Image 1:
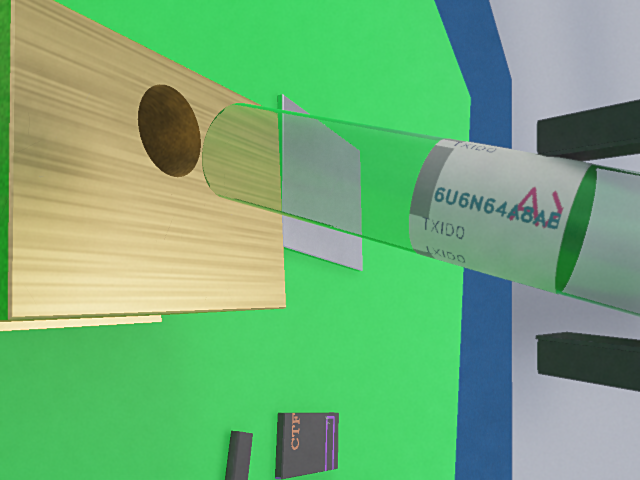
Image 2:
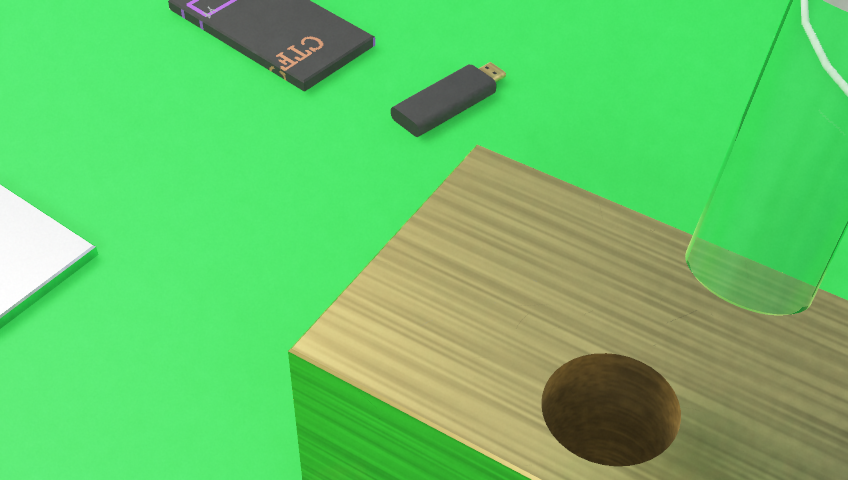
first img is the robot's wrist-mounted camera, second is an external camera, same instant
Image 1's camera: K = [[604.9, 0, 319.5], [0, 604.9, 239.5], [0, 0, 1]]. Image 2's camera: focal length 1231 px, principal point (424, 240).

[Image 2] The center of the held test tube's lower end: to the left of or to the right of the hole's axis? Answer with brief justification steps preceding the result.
Tip at (746, 280), hole at (610, 407)
Gap along the axis ≈ 31.8 mm
Pushed straight in, it lands at (714, 390)
Its miss has a component of 96.1 px to the right
Scale that way ≈ 5.32 px/mm
Offset = 96.1 / 5.32 = 18.1 mm
So: right
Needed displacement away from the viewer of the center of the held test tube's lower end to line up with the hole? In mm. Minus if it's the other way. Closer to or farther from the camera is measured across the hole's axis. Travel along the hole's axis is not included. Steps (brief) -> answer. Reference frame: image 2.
Image 2: tip at (746, 280), hole at (610, 407)
Image 1: tip at (233, 151), hole at (171, 131)
Let g be the gap along the axis, d the offset away from image 2's camera, and s the offset to the right in image 2
s ≈ 18.1 mm
In image 2 it looks 26.6 mm out along the axis: 0.61 g + 0.79 d - 0.05 s = 26.6
In image 1 it looks 12.7 mm out along the axis: 0.78 g - 0.09 d - 0.62 s = 12.7
Solving: g = 31.8 mm, d = 10.2 mm
So: -10.2
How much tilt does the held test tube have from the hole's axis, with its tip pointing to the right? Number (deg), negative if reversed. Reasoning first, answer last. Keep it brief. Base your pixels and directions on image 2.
Tip at (746, 280)
30 mm back along its center line: (813, 129)
If it were straight, that would be at (783, 153)
The difference has a component of 25.6 px to the right
At about 6.46 px/mm, that's 25.6 / 6.46 = 4.0 mm
Its back end leans asin(4.0 / 30) = 8° that way, so its tip points to the left
So: -8
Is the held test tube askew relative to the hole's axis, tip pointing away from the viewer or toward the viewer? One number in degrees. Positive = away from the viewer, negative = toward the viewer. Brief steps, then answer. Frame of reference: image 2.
Tip at (746, 280)
30 mm back along its center line: (813, 129)
If it were straight, that would be at (783, 153)
The difference has a component of 38.4 px away from the viewer
At about 3.97 px/mm, that's 38.4 / 3.97 = 9.7 mm
Its back end leans asin(9.7 / 30) = 19° that way, so its tip points toward the viewer
So: -19
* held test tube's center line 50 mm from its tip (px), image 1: (424, 195)
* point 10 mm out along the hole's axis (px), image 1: (199, 124)
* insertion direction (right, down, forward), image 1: [-0.89, 0.10, 0.45]
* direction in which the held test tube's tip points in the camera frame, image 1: [-0.82, -0.25, 0.51]
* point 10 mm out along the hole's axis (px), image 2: (617, 375)
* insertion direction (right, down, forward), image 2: [-0.01, 0.70, 0.72]
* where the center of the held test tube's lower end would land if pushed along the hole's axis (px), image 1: (133, 170)
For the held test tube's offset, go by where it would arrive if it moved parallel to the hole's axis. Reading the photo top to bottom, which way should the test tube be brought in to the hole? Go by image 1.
Toward the top
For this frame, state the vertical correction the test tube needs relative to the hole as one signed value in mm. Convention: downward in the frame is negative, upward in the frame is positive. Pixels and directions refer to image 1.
+8.3 mm
